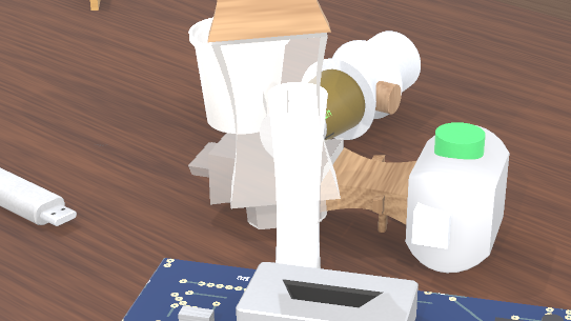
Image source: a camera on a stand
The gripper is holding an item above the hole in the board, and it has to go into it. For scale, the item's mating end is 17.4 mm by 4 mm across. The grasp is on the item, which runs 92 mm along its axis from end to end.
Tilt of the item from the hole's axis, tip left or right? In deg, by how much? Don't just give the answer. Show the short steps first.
Tip at [287, 223]
30 mm back along its center line: [274, 89]
If it were straight, that would be at [287, 95]
The difference has a component of 12.8 px left
At about 4.86 px/mm, that's 12.8 / 4.86 = 2.6 mm
Its top leans asin(2.6 / 30) = 5° that way, so its tip points right
Final answer: 5 deg right
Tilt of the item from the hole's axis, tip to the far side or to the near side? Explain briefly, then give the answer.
If it were straight, the item would be seen about 61° from end-on
It's seen about 69° from end-on
Its top leans 69 - 61 = 8° to the far side, so its tip points to the near side
Final answer: Near side
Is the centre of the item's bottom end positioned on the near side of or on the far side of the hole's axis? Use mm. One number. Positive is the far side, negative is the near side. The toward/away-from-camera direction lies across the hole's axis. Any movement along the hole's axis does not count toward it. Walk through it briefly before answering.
Tip at [287, 223], hole at [328, 294]
Gap along the axis ≈ 16.2 mm
Pushed straight in, it lands at [288, 287]
Its miss has a component of 7.1 px to the far side
Scale that way ≈ 2.39 px/mm
Offset = 7.1 / 2.39 = 3.0 mm
Final answer: 3.0
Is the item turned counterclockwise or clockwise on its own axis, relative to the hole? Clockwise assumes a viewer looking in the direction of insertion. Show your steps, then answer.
Across its tip, its midline runs from [251, 227] to [324, 220]
Matched to the hole, that would run from [252, 223] to [323, 224]
So it's rolled about 16° counterclockwise
Final answer: Counterclockwise
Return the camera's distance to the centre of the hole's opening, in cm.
27.4 cm
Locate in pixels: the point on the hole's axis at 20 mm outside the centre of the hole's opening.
[329, 215]
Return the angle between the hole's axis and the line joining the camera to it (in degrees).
58
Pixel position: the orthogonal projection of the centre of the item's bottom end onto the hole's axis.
[329, 230]
